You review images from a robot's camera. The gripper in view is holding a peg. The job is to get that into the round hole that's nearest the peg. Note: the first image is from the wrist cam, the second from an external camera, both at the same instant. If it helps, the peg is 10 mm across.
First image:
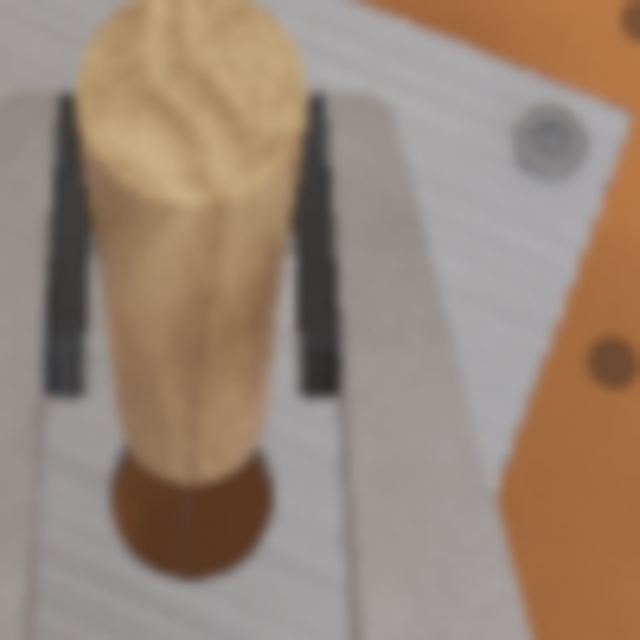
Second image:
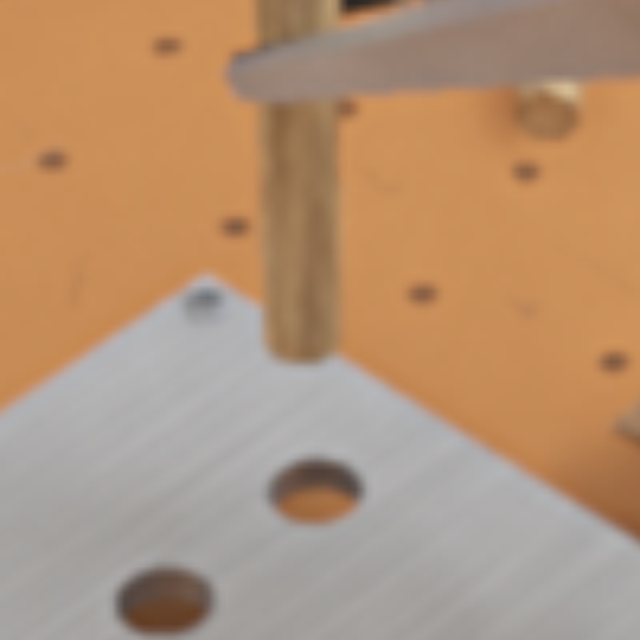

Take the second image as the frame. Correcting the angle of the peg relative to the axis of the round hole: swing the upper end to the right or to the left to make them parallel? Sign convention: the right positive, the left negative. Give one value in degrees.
0
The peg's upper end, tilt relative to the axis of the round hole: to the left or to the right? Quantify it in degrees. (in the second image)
0°
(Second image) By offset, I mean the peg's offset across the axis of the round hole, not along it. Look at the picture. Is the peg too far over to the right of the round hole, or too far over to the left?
left
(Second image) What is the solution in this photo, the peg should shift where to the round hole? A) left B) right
B
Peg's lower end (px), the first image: (192, 404)
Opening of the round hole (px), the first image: (191, 493)
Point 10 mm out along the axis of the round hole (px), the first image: (191, 469)
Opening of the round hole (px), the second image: (315, 491)
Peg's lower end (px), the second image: (303, 339)
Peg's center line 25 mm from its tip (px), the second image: (300, 189)
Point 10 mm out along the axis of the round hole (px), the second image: (314, 435)
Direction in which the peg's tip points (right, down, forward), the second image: [-0.11, 0.79, 0.60]
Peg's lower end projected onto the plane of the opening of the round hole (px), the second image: (306, 488)
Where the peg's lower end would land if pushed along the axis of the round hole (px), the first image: (192, 476)
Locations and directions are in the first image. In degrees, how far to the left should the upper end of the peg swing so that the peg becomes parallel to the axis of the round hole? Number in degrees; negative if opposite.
0
